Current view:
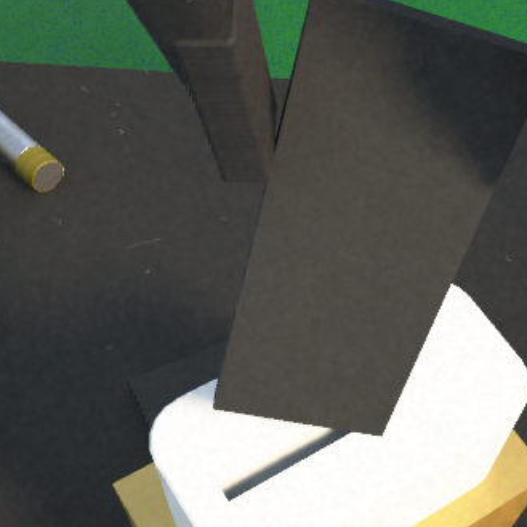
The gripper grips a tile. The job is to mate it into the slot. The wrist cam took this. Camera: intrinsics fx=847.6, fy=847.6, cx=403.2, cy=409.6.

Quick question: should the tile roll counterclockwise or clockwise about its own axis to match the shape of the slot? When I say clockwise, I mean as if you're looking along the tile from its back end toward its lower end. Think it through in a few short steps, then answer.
Across its lower end, its midline runs from [213, 401] to [381, 429]
Matched to the slot, that would run from [225, 440] to [365, 394]
So it's rolled about 34° clockwise
=> counterclockwise
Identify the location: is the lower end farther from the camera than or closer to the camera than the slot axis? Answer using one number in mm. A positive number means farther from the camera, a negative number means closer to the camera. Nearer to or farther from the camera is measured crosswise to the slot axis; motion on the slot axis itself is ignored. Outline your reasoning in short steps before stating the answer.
Lower end at [299, 416], slot at [293, 453]
Gap along the axis ≈ 17.2 mm
Pushed straight in, it lands at [298, 450]
Its miss has a component of 2.8 px farther from the camera
Scale that way ≈ 4.11 px/mm
Offset = 2.8 / 4.11 = 0.7 mm
=> 0.7
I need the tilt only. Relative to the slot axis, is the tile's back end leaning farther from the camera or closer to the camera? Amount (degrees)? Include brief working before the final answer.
Lower end at [299, 416]
50 mm back along its center line: [369, 213]
If it were straight, that would be at [304, 270]
The difference has a component of 73.3 px farther from the camera
At about 5.04 px/mm, that's 73.3 / 5.04 = 14.5 mm
Its back end leans asin(14.5 / 50) = 17° that way, so its lower end points closer to the camera
=> 17° farther
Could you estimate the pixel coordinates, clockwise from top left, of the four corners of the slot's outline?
[217, 483], [354, 408], [366, 424], [228, 501]
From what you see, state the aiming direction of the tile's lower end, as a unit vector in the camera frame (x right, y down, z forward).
[-0.31, 0.68, 0.67]
